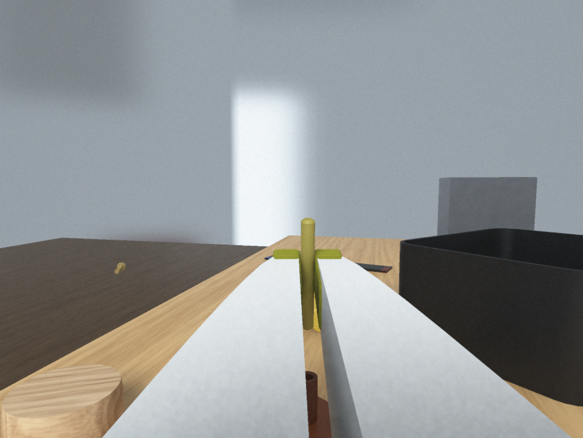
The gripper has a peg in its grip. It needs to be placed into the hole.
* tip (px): (307, 327)
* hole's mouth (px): (306, 376)
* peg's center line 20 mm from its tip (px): (307, 276)
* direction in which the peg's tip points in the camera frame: [0.01, 0.95, 0.31]
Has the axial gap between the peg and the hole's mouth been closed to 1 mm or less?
no
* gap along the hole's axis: 17.9 mm
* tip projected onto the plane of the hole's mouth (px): (306, 376)
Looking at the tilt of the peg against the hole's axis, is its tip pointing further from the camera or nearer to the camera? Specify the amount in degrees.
13 degrees further
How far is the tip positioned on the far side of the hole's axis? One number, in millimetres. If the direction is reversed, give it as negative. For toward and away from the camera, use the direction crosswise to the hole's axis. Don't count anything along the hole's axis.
-0.1
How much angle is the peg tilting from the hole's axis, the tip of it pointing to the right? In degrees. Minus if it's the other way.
0
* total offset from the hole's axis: 0.2 mm
